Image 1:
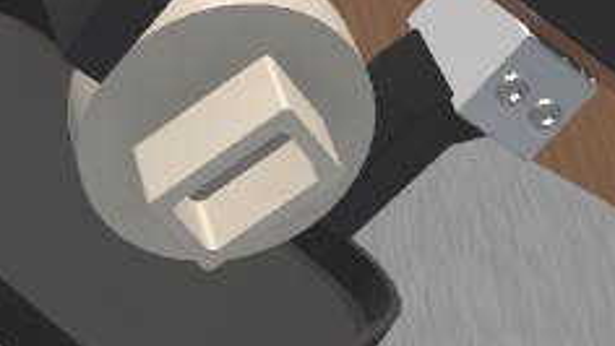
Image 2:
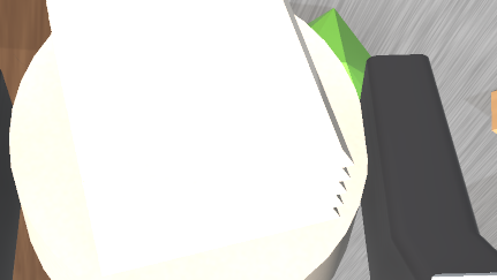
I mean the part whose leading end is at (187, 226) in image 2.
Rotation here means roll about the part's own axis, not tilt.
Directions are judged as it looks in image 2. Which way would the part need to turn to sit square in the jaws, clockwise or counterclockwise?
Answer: clockwise
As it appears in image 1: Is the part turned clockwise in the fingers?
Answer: yes
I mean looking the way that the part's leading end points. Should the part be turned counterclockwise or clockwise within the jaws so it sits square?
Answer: clockwise
